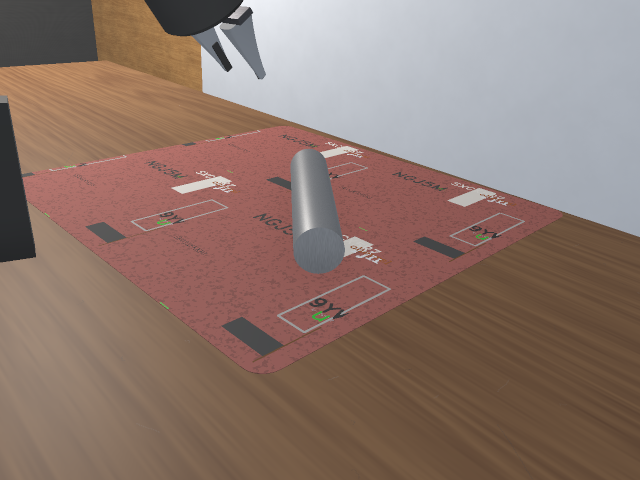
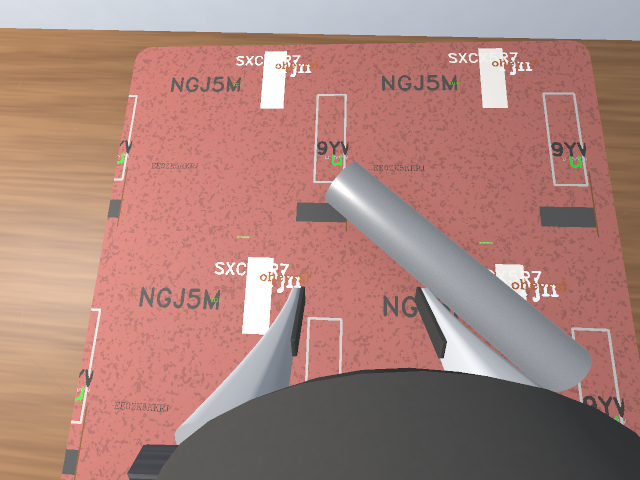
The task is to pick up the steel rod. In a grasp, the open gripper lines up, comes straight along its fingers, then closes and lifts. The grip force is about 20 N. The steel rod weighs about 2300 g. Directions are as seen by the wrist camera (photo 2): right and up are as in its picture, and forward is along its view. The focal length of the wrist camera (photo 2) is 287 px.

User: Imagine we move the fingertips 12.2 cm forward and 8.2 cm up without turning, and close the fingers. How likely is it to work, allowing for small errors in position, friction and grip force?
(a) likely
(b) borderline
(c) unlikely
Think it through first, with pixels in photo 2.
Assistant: Open fingertips: (313, 168) and (367, 167)
Their height above the table: 3.0 cm
Way in: a finger hits the steel rod at (368, 174).
Answer: c

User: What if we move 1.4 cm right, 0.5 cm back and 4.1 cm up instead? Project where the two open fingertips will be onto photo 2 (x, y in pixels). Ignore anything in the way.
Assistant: (338, 193) and (453, 192)

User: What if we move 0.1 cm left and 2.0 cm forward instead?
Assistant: (306, 285) and (399, 286)
